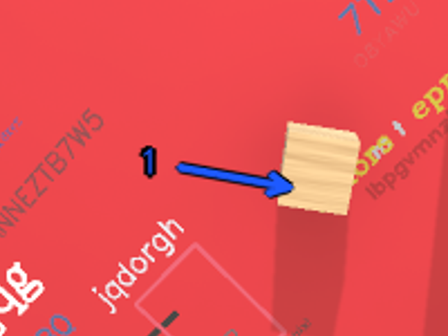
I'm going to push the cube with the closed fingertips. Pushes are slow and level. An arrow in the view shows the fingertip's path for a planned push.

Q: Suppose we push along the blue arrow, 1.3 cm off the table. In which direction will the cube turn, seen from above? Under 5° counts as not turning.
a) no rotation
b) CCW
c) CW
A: b
